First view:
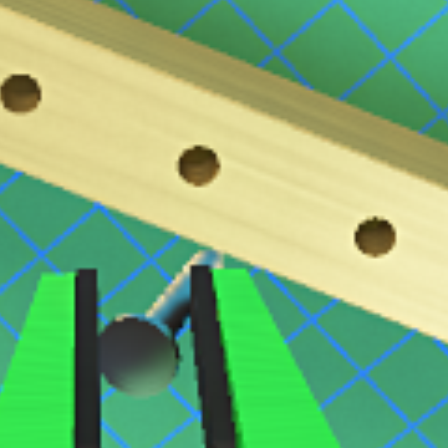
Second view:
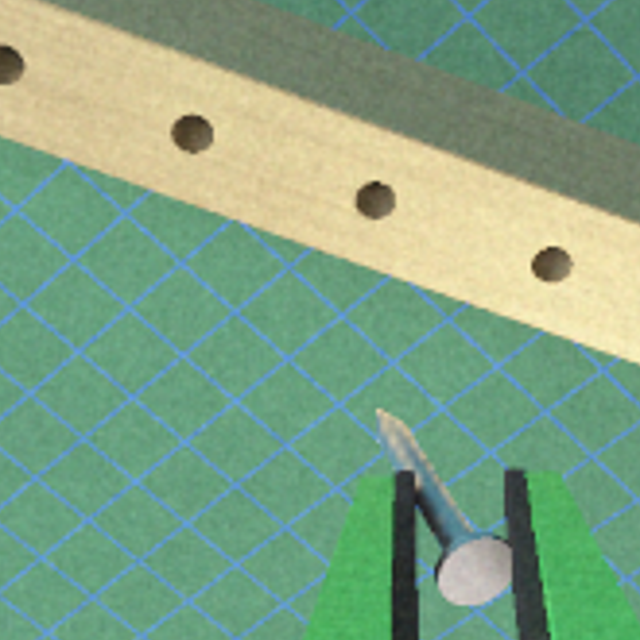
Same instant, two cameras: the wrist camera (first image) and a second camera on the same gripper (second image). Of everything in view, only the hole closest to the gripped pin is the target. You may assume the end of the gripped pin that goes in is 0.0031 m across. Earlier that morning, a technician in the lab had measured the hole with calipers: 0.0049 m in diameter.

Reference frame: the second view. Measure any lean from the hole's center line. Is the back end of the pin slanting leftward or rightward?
It slants rightward.

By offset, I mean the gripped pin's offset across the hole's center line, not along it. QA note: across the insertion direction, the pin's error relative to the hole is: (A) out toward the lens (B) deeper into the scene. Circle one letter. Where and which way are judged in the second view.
B

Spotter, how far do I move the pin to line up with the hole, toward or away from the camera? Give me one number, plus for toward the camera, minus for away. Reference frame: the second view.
+3.5 mm

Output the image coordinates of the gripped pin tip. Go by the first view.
[219, 250]

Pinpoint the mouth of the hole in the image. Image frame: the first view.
[198, 166]

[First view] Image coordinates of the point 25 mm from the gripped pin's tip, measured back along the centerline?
[141, 350]

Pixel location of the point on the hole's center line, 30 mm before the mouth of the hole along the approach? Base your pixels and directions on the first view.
[215, 252]

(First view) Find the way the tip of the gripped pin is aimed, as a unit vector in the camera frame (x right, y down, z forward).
[0.36, -0.22, 0.91]

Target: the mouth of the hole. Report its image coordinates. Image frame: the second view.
[375, 200]

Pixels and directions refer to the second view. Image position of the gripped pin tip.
[377, 409]

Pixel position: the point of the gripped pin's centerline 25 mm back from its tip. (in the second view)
[470, 561]

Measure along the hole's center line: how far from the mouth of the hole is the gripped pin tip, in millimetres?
39.5 mm

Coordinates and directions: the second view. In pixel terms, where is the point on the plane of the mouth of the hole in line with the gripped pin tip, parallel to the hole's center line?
[378, 227]

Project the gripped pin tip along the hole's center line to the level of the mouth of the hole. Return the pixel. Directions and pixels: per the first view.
[196, 137]

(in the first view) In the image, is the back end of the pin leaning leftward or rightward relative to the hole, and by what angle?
Leftward, 18°

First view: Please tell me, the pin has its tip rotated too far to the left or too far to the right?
Too far to the right.
